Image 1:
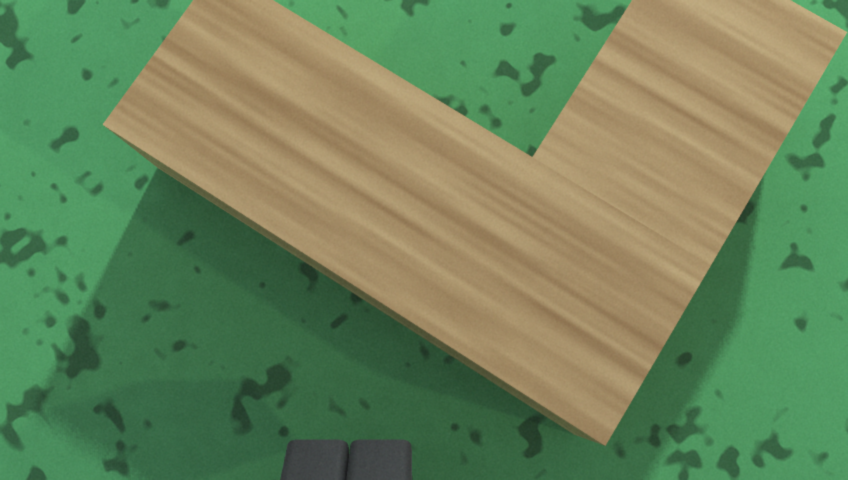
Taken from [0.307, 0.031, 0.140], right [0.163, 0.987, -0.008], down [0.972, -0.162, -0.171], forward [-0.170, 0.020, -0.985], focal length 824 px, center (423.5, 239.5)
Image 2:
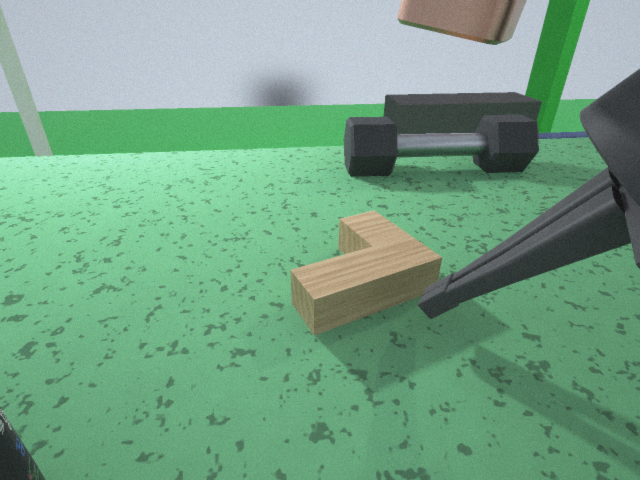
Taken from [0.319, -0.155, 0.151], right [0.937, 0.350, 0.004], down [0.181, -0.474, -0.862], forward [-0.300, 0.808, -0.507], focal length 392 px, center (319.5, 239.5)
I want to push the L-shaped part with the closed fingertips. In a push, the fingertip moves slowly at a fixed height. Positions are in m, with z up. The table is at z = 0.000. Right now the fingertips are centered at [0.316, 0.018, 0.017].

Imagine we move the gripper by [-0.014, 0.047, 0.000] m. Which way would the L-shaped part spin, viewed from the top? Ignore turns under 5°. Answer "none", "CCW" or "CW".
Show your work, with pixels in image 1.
The push goes from [351, 464] to [648, 316].
In image 1, it goes mostly right.
The center of mass is at [491, 181]. Projected to the push's height, it's at [493, 174].
The push's line passes below the center of mass.
Pushing right, below the center of mass, turns it counterclockwise.
Answer: CCW
